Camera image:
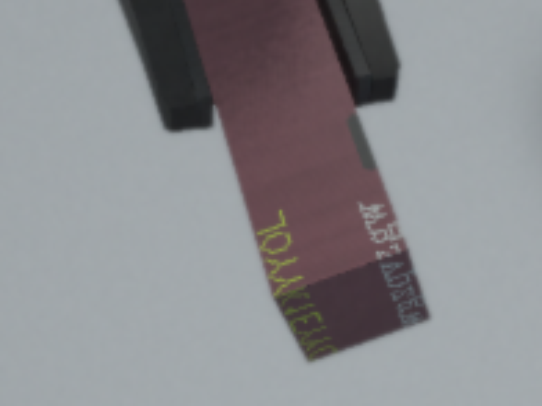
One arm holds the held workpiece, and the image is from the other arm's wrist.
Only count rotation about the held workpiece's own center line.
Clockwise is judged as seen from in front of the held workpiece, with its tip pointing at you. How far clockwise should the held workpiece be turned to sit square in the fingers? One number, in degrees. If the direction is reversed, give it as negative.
17.0

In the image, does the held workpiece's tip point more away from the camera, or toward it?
Toward

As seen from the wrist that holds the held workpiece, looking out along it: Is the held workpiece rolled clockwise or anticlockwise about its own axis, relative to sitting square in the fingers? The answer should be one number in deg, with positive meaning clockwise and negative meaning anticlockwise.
17.0
